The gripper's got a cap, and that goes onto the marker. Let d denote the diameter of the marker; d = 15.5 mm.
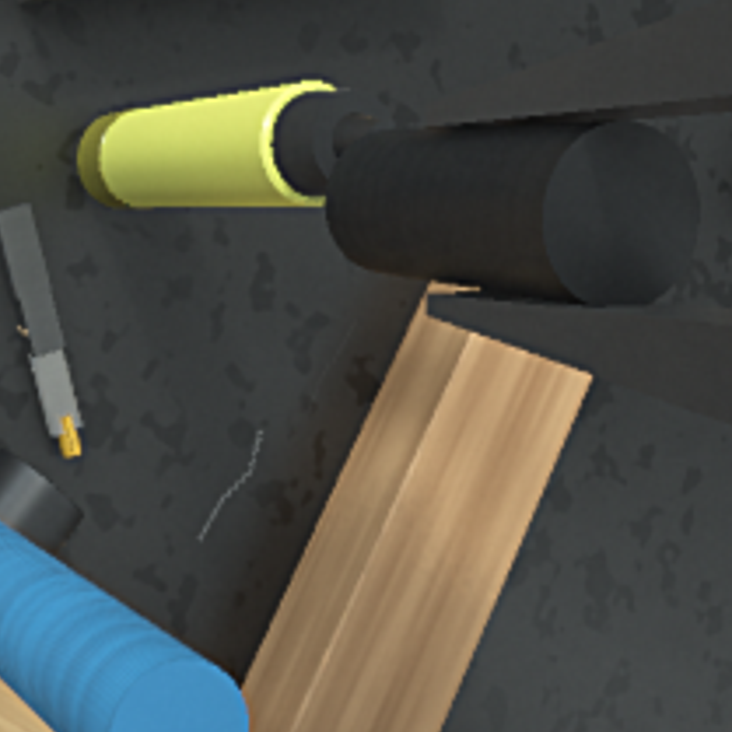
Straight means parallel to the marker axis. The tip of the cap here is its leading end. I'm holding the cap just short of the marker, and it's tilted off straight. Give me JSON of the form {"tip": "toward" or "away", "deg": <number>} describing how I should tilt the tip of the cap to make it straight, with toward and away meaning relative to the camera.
{"tip": "toward", "deg": 5.7}

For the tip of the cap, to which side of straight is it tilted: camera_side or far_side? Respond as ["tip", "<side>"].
["tip", "far_side"]

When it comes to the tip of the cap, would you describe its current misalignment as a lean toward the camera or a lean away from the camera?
Away

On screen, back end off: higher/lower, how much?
Lower, 2.2°

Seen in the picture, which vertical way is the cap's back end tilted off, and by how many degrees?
Down, 2.2°

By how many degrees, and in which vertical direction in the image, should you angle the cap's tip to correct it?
2.2° down

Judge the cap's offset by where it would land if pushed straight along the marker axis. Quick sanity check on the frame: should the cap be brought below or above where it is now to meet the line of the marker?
Above
